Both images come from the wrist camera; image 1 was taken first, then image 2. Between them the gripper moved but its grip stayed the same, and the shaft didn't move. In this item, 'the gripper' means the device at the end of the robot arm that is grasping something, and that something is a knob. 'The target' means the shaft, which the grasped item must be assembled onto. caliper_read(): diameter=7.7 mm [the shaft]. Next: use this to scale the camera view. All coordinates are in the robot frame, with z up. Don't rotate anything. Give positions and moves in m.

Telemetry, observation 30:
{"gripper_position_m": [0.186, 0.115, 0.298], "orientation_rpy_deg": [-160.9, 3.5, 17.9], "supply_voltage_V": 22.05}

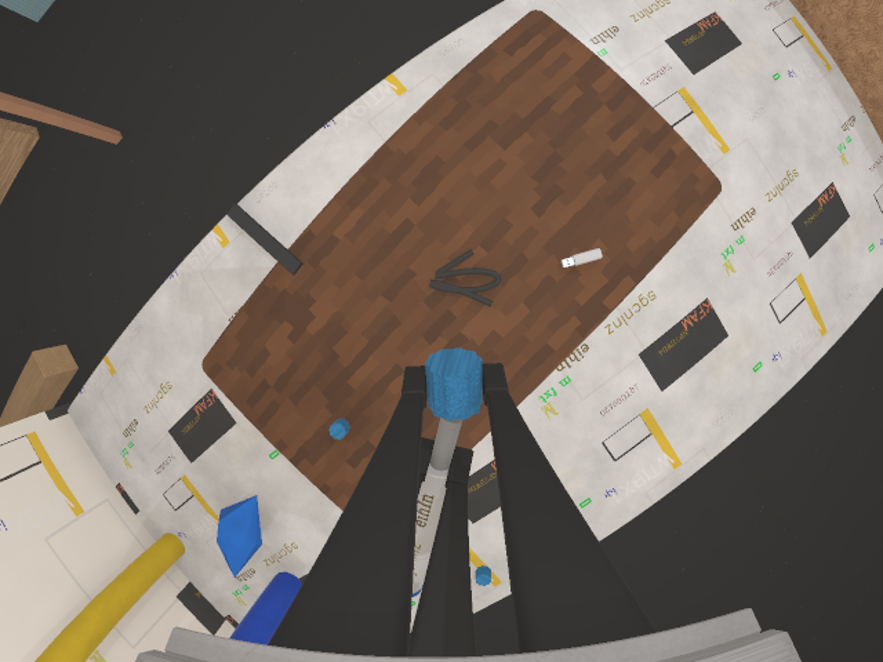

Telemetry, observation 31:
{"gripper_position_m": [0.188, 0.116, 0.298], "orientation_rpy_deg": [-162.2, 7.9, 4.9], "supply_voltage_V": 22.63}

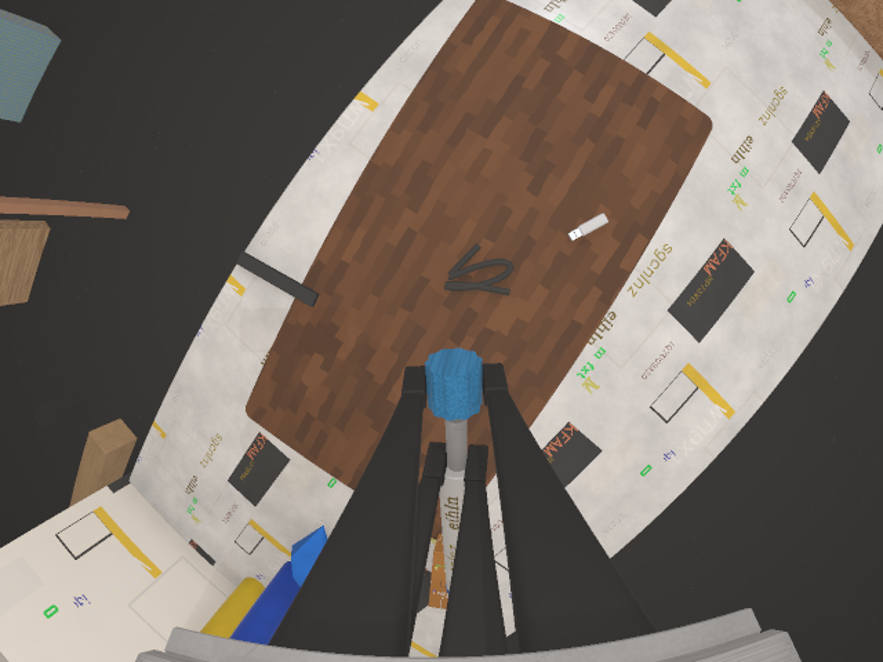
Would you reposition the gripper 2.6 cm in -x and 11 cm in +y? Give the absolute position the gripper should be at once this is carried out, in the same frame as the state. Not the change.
[0.162, 0.226, 0.298]
